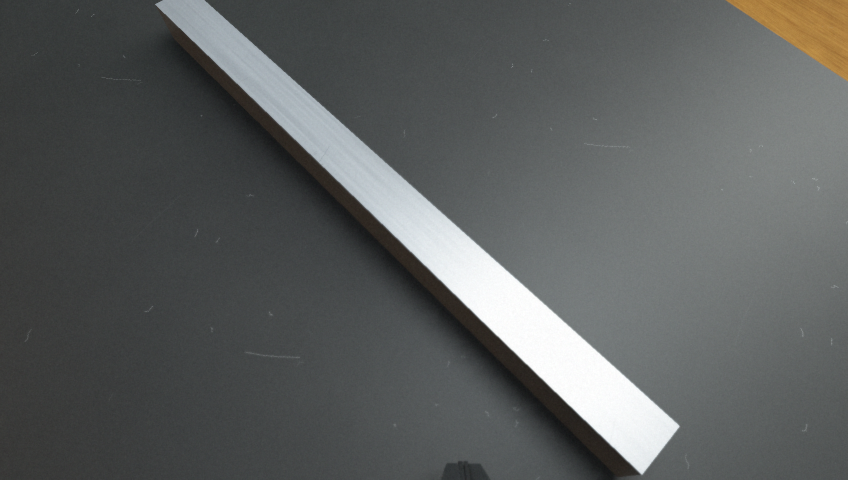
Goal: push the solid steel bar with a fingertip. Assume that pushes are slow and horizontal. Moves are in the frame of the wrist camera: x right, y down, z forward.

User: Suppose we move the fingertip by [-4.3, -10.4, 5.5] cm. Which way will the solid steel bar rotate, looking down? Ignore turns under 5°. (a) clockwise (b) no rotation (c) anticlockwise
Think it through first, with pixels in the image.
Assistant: The push goes from [462, 476] to [340, 137].
In the image, it goes mostly up.
The center of mass is at [358, 179].
The push's line passes through the center of mass.
Pushing up, through the center of mass, slides it with almost no turn.
Answer: b
